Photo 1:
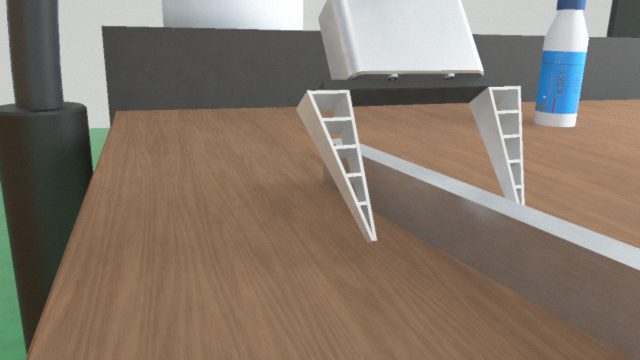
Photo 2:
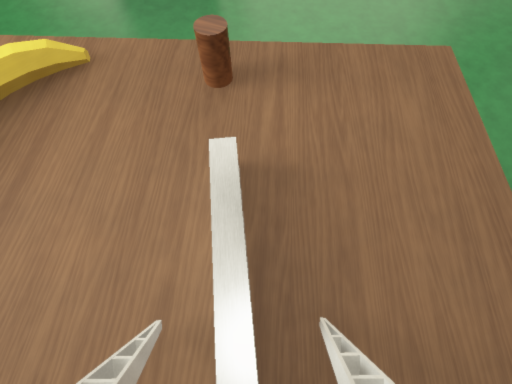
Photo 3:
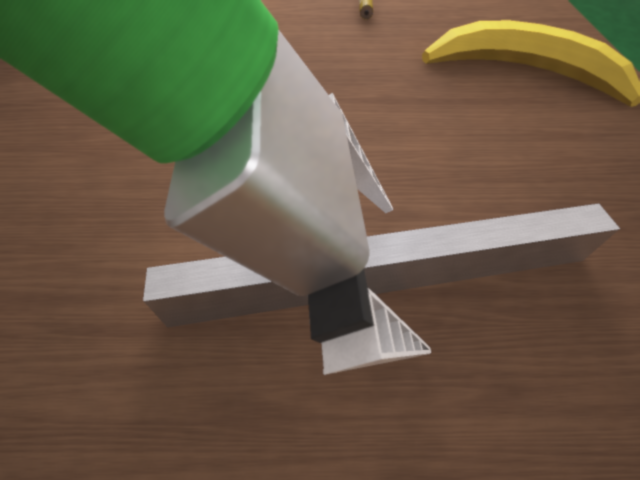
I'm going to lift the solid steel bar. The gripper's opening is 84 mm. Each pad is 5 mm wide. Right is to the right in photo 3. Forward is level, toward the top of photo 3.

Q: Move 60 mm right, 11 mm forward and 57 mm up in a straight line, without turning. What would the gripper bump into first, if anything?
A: Nothing
